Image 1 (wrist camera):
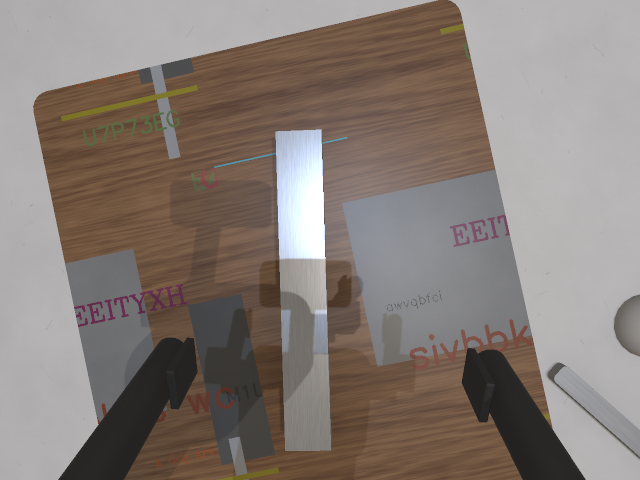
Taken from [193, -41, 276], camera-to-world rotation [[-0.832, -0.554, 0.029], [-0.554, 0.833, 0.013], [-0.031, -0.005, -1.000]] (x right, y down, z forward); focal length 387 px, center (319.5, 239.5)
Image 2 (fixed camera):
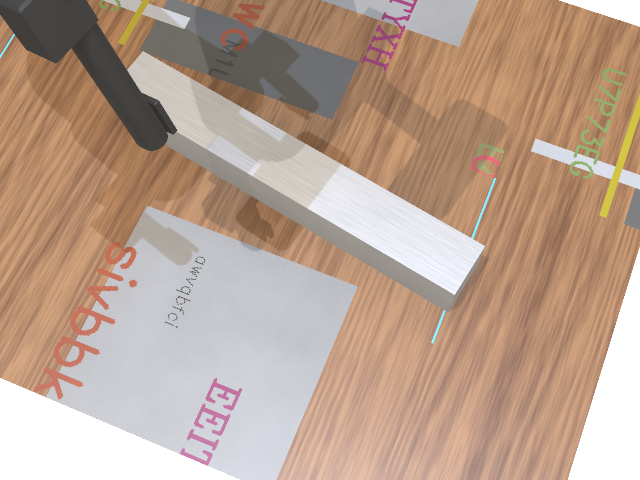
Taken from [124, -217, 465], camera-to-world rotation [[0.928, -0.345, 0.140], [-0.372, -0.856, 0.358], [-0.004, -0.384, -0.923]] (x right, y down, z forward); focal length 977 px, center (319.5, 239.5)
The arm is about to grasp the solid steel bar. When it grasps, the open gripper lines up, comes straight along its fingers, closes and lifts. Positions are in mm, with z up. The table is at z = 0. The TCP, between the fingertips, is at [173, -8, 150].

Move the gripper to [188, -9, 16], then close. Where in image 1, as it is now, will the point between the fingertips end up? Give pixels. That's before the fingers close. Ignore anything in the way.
[312, 284]

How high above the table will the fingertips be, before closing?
16 mm

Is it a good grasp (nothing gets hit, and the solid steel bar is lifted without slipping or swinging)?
Yes
